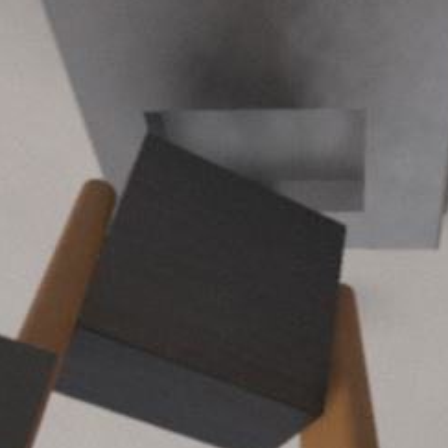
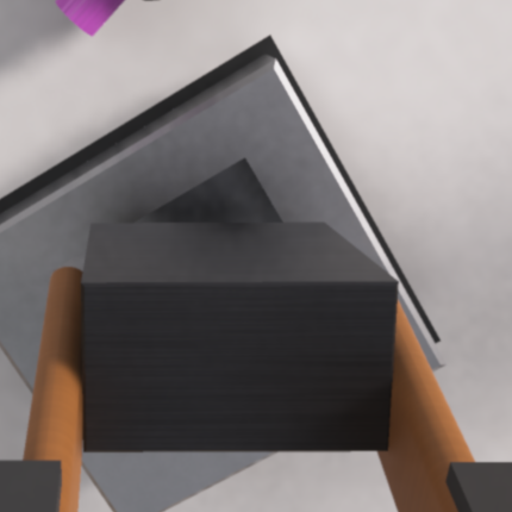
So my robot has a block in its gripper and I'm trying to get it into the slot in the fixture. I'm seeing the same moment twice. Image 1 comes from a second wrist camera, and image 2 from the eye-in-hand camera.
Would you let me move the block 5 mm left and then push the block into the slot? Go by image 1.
No. That move goes the wrong way. Tilt the block's rear end 3° right and 3° toward the camera, pivoting on its leading end. Twist it 31° counterclockwise, as seen from its rear end. Shift the block 5 mm right. Then slide it straight in.

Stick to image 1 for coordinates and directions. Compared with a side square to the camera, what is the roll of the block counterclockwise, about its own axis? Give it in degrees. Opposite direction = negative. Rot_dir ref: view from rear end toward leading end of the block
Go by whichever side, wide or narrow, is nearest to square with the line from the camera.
-13
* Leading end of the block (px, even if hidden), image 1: (227, 216)
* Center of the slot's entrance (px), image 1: (259, 164)
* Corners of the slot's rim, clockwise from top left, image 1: (142, 111), (366, 108), (364, 212), (169, 211)
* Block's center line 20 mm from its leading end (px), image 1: (208, 290)
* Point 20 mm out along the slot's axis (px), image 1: (249, 227)
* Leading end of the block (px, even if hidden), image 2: (206, 287)
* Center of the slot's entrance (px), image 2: (180, 272)
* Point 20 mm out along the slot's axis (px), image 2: (184, 304)
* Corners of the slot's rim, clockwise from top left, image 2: (49, 271), (245, 157), (312, 273), (120, 379)
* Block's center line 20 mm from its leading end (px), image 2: (217, 317)
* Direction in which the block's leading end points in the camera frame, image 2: [0.00, -0.20, 0.98]
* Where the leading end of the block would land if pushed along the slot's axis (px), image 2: (201, 261)
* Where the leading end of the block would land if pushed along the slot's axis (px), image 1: (237, 164)

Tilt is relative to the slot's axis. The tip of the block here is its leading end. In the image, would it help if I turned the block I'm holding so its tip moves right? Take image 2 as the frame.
Yes

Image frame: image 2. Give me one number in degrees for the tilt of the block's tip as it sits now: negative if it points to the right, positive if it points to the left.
+2°

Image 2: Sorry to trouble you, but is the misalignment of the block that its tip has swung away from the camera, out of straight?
Yes

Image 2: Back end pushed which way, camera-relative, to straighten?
Away from the camera.
